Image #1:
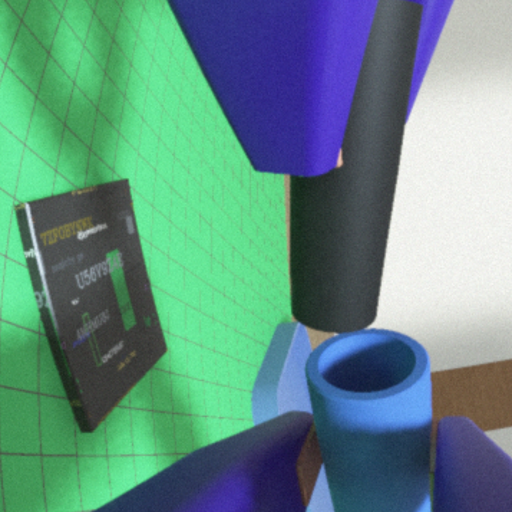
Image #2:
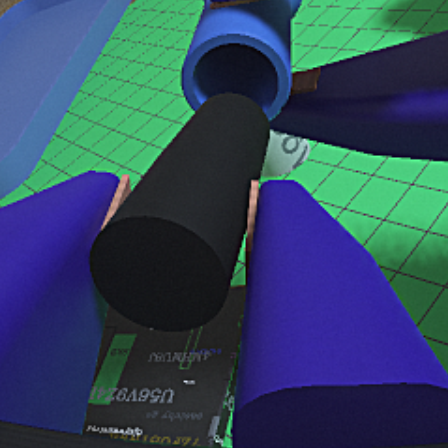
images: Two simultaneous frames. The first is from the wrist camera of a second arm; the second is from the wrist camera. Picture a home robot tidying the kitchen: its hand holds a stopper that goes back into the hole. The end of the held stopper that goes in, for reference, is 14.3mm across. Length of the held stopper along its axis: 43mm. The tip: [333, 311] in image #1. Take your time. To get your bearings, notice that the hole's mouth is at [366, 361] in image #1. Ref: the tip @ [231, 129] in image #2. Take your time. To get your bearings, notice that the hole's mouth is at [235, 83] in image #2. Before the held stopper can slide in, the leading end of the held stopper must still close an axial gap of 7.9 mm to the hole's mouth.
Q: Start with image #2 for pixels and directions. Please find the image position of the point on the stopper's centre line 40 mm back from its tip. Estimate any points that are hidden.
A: [163, 263]
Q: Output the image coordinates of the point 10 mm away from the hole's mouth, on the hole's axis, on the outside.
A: [230, 110]
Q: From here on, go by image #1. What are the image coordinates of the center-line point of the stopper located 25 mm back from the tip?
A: [347, 138]
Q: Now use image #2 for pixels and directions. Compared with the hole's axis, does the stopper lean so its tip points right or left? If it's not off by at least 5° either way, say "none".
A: right
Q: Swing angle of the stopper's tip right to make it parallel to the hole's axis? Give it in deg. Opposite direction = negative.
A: -7
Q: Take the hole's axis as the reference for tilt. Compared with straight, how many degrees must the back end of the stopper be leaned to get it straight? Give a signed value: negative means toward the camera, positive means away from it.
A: +5°
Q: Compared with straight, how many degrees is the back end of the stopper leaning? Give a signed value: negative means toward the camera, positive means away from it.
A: -5°
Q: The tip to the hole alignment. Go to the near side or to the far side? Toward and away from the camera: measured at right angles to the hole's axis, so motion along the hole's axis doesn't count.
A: near side
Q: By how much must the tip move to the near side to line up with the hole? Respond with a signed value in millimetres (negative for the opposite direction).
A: +5
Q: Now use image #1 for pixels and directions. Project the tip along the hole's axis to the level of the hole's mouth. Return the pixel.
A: [339, 355]
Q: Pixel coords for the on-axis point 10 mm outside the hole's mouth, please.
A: [361, 303]
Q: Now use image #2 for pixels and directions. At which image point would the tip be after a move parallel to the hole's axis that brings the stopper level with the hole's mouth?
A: [235, 107]
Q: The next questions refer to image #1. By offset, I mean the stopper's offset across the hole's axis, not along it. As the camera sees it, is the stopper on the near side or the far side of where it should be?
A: the far side
